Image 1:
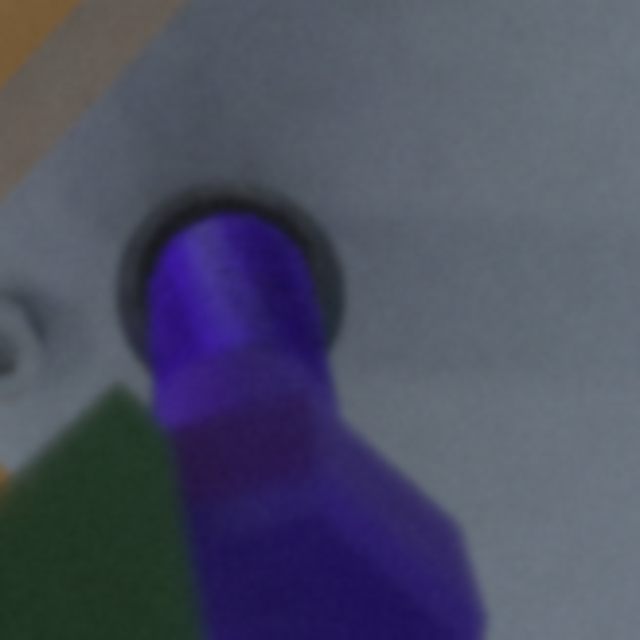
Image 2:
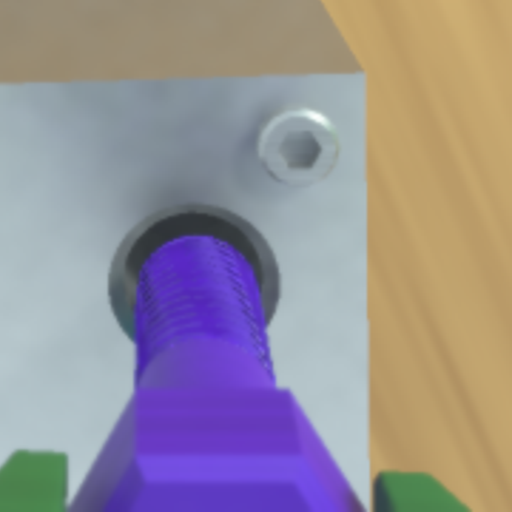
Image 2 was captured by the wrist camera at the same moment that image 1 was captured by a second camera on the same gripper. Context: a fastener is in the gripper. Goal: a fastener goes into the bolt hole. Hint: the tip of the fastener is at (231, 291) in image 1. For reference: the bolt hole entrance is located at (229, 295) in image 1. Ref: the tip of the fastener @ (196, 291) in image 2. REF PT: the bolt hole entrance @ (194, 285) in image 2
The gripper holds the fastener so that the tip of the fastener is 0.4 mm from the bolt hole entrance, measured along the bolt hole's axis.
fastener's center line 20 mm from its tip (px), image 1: (248, 448)
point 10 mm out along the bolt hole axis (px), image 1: (237, 356)
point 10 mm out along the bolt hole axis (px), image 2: (203, 345)
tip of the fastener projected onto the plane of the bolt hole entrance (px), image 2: (196, 289)
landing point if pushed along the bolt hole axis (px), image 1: (231, 288)

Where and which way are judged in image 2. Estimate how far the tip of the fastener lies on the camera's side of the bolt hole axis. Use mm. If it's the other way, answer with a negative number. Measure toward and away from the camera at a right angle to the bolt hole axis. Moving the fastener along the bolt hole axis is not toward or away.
-0.4

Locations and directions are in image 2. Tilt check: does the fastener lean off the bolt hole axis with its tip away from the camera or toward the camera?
away

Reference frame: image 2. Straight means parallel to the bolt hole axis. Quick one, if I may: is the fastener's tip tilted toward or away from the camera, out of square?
Away

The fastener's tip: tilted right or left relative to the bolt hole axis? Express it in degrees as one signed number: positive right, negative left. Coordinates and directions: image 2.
2

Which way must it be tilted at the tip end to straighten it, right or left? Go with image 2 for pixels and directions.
left
